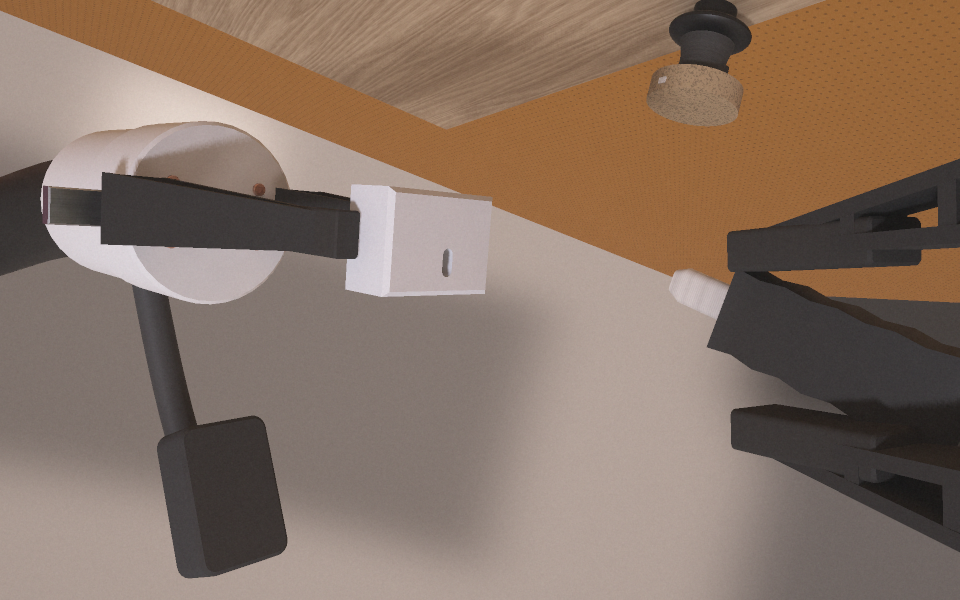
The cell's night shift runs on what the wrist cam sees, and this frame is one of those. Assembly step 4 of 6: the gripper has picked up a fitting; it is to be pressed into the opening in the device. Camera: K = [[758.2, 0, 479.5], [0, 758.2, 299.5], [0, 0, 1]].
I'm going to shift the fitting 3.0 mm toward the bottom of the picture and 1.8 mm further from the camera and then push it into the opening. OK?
Not yet. Tilt the fitting's back end 15 degrees toward the top of the picture, pivoting on its tip. Then make that move, and push it straight in.
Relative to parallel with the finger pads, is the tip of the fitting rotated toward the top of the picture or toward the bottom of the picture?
up
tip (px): (673, 280)
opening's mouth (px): (447, 262)
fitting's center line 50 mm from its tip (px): (935, 395)
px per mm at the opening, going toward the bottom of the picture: 3.8
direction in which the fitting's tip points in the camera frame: [-0.67, -0.38, 0.63]
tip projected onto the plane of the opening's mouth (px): (443, 250)
